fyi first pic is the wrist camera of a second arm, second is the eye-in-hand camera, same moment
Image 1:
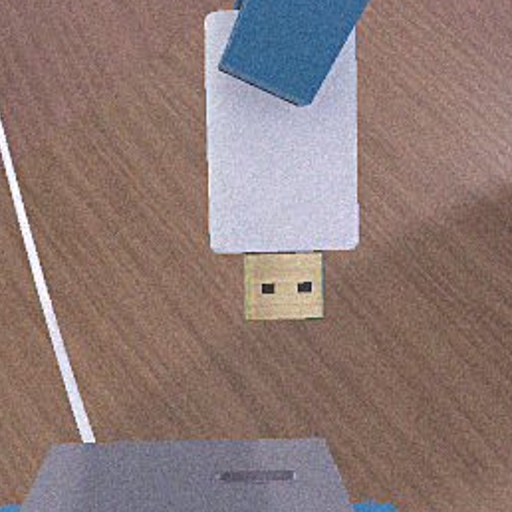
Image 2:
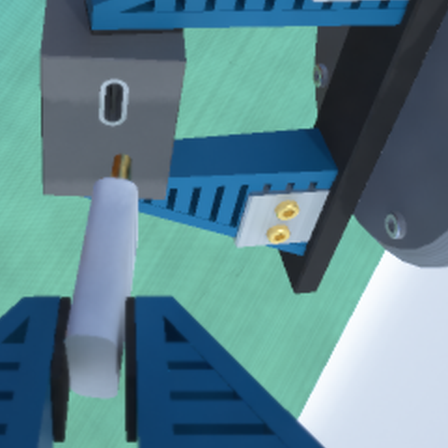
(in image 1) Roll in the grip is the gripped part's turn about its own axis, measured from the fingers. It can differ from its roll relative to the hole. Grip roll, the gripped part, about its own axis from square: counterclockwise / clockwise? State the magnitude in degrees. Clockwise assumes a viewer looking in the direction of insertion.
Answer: 0°

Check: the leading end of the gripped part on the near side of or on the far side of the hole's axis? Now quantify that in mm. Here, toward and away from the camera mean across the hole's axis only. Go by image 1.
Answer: 1.0 mm to the near side

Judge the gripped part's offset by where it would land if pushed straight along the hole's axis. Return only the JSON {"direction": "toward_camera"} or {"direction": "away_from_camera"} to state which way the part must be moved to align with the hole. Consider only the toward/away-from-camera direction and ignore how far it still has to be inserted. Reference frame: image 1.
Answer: {"direction": "away_from_camera"}

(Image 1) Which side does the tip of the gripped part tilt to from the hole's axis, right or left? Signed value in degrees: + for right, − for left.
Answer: 1

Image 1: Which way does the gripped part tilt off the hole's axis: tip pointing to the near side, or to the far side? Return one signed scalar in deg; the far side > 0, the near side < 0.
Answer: -7

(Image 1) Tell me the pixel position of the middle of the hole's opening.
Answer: [256, 475]

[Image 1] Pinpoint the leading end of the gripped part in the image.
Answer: [285, 320]

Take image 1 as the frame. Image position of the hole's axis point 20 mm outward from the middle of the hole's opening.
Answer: [255, 292]

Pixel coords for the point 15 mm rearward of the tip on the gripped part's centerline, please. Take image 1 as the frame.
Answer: [282, 171]

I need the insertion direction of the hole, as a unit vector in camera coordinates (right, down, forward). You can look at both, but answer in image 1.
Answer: [0.02, 0.98, 0.20]

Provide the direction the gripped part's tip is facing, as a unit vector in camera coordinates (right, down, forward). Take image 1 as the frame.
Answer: [0.03, 1.00, 0.08]

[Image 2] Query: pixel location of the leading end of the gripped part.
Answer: [123, 172]

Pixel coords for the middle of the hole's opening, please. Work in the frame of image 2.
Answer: [113, 102]

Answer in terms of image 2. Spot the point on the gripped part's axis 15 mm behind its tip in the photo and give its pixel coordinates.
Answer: [109, 260]

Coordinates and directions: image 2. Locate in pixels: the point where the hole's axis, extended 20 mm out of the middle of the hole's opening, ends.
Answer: [112, 200]

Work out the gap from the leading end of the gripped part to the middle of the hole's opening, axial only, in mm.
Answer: 17.3

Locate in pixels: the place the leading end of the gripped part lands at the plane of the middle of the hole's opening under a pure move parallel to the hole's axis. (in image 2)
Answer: [122, 89]

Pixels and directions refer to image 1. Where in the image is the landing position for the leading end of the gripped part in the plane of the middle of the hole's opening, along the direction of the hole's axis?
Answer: [285, 479]

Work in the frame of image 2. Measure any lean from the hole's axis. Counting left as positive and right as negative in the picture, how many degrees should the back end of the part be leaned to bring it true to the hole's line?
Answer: -7°
